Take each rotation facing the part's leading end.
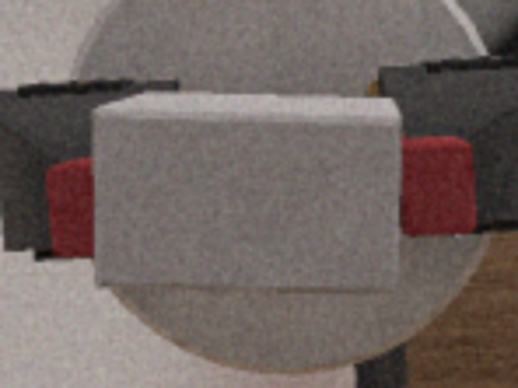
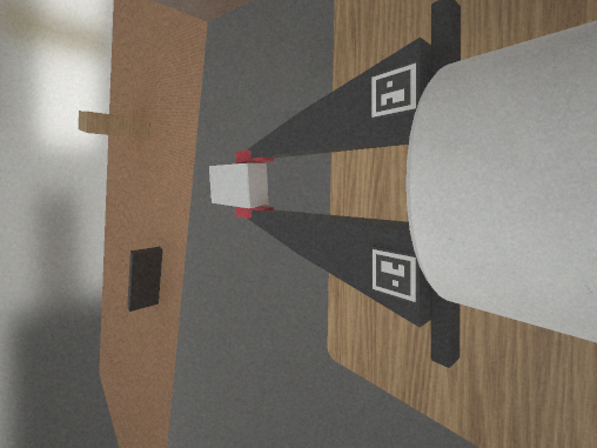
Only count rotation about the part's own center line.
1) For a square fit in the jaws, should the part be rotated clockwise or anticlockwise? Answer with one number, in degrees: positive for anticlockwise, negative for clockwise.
5
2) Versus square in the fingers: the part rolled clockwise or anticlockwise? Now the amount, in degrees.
5 degrees clockwise
